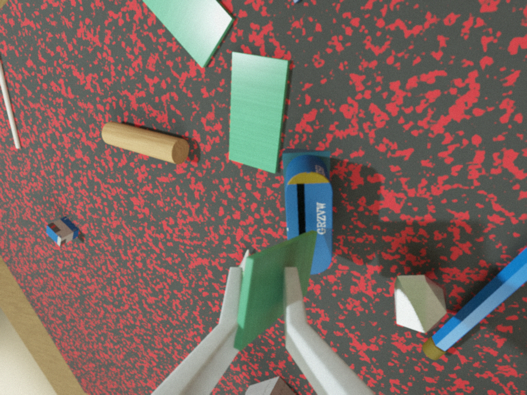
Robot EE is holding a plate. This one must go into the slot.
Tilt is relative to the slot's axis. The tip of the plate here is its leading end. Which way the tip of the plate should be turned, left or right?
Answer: It should be turned to the left.
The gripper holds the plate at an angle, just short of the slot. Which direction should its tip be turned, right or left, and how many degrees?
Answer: Left, 22 degrees
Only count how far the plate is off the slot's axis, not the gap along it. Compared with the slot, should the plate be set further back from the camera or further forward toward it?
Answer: Further forward
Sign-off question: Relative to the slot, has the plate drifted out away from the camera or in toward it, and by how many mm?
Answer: Out away from the camera, 23.0 mm
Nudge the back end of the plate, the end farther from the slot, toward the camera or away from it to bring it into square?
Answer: Away from it
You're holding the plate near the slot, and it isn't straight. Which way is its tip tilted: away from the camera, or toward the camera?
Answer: away
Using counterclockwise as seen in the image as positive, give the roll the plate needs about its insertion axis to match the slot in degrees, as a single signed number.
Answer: 8
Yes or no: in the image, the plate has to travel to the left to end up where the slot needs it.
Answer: Yes
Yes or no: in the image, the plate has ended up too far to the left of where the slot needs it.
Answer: No
